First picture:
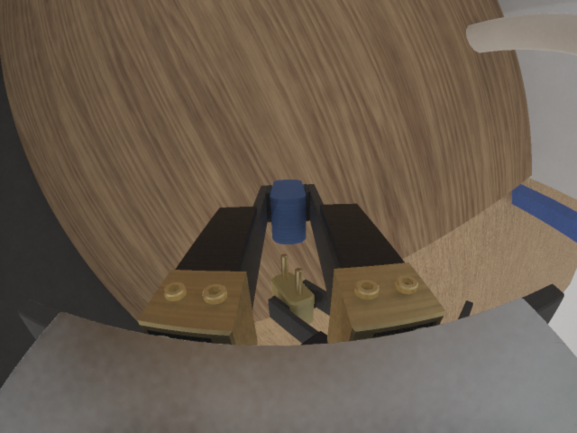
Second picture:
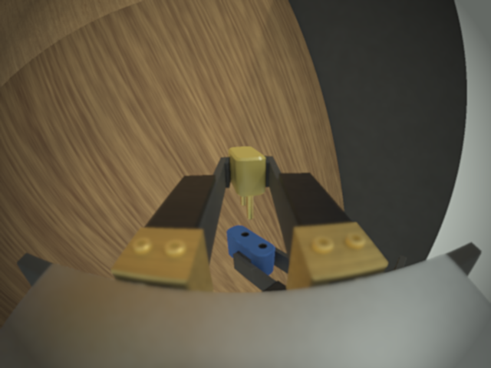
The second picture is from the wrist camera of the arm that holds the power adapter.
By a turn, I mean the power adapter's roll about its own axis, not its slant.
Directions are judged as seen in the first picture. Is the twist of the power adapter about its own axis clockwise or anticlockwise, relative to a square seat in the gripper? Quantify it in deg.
14° clockwise
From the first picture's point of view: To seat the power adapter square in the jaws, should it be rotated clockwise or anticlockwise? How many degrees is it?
14° anticlockwise
